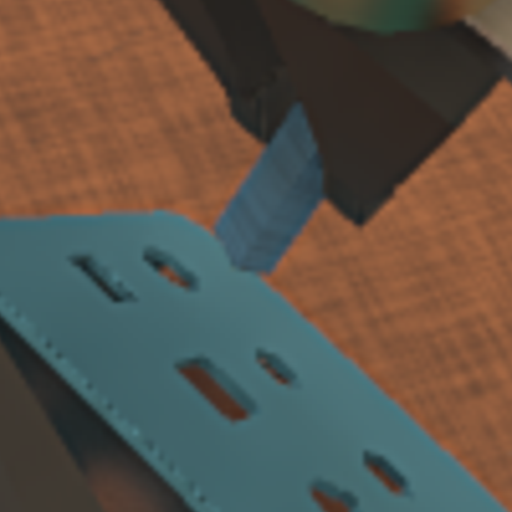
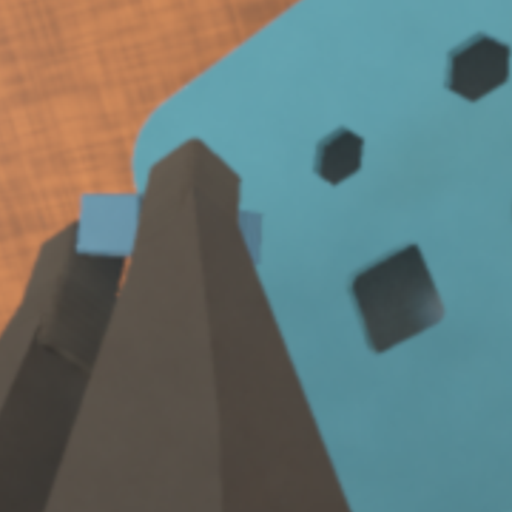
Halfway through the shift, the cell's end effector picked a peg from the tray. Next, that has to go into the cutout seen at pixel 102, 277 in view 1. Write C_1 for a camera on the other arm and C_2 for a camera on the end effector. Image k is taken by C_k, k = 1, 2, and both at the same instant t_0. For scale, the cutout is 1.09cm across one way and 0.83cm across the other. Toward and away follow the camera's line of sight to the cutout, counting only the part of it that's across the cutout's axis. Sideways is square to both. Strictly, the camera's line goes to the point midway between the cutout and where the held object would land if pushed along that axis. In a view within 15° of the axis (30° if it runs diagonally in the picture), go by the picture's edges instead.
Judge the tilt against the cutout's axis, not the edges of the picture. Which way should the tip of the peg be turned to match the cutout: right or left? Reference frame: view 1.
Left
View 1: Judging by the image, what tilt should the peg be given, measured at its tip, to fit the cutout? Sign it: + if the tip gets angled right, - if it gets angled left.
-3°
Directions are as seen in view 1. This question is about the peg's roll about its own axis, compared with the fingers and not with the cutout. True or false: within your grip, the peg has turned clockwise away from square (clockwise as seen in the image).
True
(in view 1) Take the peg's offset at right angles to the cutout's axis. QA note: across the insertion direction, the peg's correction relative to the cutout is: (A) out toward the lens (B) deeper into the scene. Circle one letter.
A
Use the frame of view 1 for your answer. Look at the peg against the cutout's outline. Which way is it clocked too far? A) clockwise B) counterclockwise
A
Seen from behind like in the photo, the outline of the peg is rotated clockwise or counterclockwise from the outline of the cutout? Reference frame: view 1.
clockwise
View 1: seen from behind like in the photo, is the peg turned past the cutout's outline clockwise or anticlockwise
clockwise
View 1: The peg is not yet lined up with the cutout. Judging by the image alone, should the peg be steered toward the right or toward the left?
Toward the left
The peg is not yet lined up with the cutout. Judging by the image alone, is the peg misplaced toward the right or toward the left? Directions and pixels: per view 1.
Toward the right
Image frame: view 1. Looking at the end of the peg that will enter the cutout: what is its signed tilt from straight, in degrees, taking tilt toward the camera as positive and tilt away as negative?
-10°
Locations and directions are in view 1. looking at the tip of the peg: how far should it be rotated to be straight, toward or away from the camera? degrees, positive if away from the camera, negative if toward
-10°
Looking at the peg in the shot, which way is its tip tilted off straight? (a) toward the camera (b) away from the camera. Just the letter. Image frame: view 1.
b
